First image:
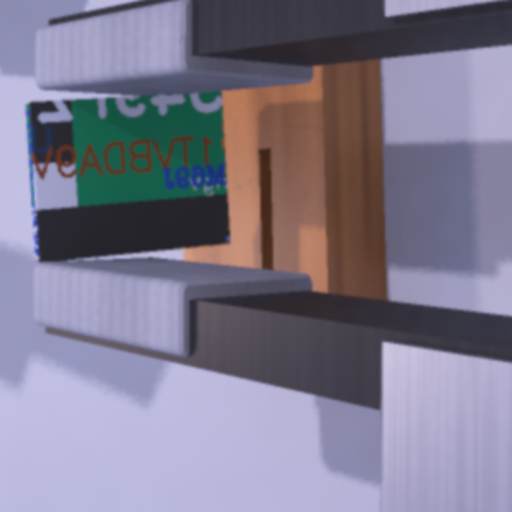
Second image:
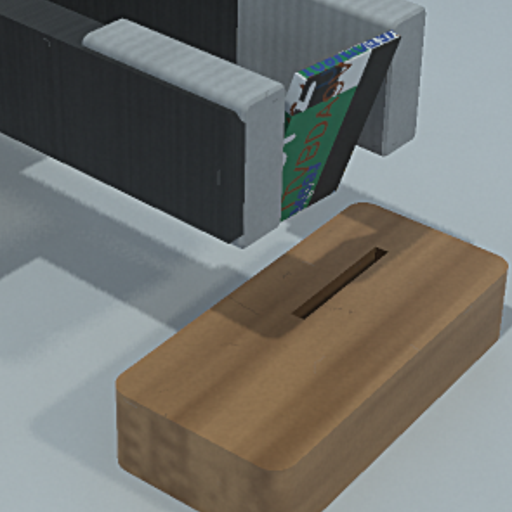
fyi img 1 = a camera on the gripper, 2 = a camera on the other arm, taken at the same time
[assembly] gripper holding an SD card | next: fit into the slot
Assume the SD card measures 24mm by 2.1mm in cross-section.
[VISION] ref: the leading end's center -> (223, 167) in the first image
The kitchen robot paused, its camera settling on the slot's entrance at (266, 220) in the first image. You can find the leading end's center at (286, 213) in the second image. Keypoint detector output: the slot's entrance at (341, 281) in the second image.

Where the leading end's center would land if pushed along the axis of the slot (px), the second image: (283, 293)
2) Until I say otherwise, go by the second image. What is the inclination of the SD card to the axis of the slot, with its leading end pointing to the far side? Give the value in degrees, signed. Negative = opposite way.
+6
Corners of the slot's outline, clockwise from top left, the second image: (290, 313), (375, 246), (388, 252), (304, 319)
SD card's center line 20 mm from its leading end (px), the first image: (106, 176)
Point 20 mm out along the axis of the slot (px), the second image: (347, 179)
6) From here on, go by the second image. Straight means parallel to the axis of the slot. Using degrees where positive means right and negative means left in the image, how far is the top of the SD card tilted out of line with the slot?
16°
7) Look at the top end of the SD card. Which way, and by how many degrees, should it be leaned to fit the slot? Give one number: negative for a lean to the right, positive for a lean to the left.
+16°
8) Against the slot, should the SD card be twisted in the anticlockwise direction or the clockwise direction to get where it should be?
anticlockwise
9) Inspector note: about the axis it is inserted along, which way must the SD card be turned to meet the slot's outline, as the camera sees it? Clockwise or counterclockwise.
counterclockwise
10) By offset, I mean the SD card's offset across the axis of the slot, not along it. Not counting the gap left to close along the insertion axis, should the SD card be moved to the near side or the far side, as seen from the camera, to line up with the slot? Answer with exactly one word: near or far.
far
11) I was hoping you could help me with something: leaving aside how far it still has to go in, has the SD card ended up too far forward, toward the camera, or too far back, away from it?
forward
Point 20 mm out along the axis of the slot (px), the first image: (179, 222)
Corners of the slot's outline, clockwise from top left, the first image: (258, 149), (270, 148), (274, 293), (262, 292)
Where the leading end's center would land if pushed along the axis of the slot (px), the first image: (291, 168)
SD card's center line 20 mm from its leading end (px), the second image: (325, 116)
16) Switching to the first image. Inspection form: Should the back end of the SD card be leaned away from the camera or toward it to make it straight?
The back end should be leaned 16° toward the camera.
